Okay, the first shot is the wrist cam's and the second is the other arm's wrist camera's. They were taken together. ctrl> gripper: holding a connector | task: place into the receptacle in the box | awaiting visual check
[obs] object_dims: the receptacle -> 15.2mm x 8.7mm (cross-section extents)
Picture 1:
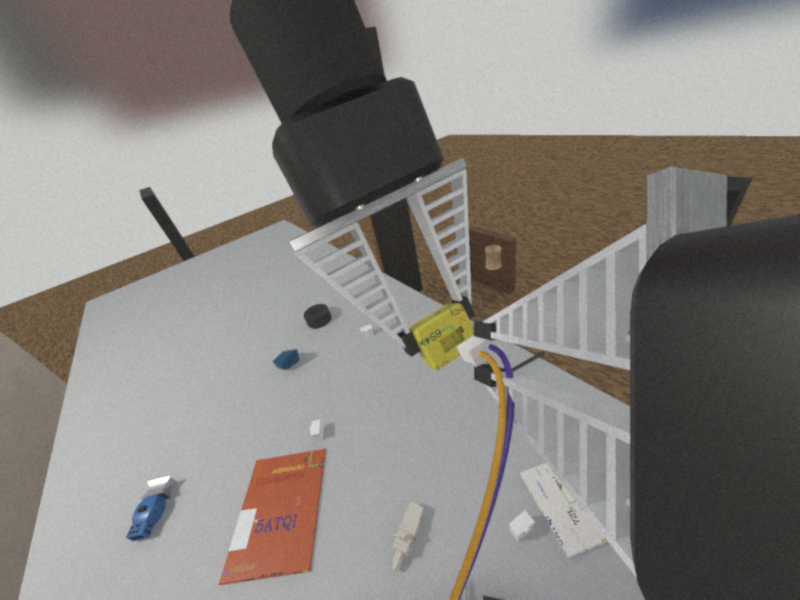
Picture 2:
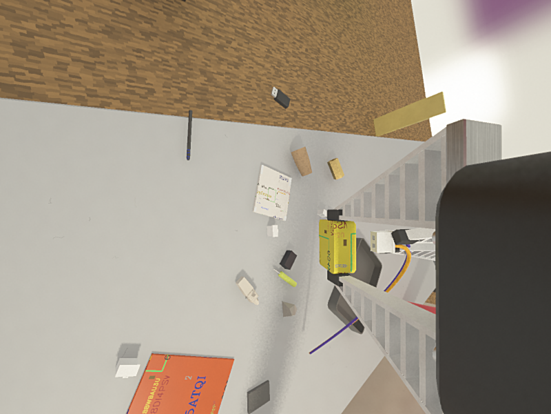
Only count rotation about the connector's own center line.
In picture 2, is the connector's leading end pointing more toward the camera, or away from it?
toward

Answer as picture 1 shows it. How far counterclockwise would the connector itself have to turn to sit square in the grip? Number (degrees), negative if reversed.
-29

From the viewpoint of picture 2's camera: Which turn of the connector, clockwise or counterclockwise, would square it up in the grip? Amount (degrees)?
counterclockwise, 29°

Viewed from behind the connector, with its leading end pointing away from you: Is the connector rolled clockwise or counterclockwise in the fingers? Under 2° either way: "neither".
counterclockwise

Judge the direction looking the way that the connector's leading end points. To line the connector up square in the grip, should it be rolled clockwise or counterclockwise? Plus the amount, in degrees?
clockwise, 29°
